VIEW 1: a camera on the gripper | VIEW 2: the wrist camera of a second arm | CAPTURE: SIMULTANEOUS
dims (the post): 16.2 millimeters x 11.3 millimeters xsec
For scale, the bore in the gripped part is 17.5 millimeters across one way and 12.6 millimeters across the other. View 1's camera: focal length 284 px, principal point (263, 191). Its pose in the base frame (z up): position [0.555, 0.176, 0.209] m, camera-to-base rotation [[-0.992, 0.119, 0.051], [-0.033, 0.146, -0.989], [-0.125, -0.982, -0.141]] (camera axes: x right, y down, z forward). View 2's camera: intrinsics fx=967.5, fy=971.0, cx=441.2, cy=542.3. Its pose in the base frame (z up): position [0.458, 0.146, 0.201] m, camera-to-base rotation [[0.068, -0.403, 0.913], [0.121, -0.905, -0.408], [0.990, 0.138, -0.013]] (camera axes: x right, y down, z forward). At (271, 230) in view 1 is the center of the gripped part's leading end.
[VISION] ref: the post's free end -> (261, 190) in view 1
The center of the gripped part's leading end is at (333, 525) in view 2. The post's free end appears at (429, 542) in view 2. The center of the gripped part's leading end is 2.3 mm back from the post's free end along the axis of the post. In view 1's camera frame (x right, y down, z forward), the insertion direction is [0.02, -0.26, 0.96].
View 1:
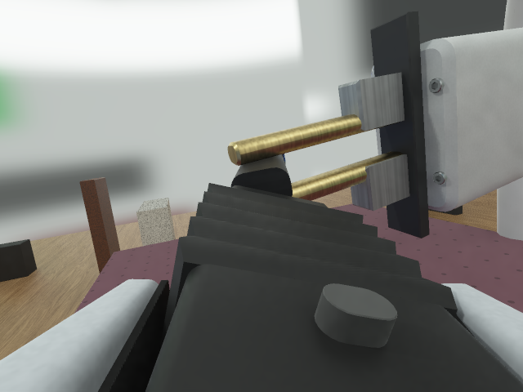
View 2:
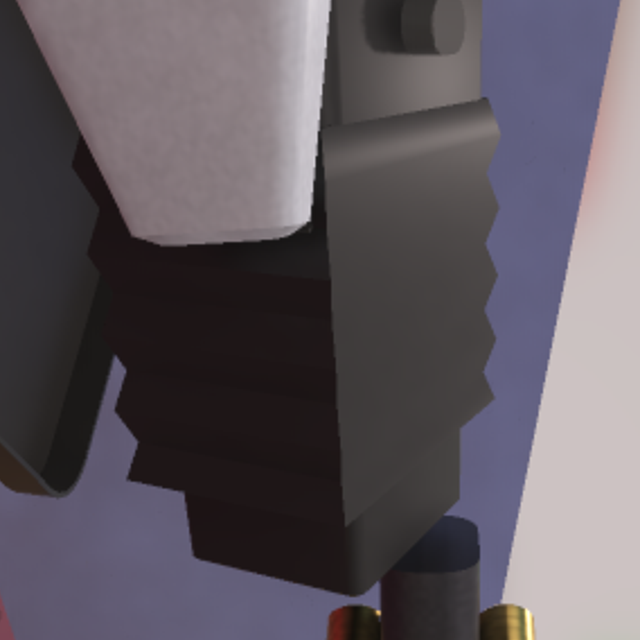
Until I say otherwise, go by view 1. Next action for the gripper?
Swing the gripped part's tail end 5 degrees left, pivoting on its leading end. Turn it 24 degrees counterclockwise, as seen from its tail end. Move the gripped part 3 mm left and 10 mm towards the camera. Then push it straight on.
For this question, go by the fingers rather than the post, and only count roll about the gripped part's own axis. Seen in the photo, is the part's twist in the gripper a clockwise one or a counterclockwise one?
It's a clockwise twist.
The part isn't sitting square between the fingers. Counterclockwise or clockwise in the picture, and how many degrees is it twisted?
Clockwise, 13°
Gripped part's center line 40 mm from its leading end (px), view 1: (298, 346)
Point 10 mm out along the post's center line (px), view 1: (260, 202)
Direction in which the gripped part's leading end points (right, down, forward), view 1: [-0.06, -0.25, 0.97]
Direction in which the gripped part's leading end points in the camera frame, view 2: [0.00, 0.88, 0.48]
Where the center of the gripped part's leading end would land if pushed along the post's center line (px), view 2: (334, 544)
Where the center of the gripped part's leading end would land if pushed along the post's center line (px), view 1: (271, 227)
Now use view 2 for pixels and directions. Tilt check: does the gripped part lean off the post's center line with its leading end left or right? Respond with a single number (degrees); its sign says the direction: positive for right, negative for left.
1
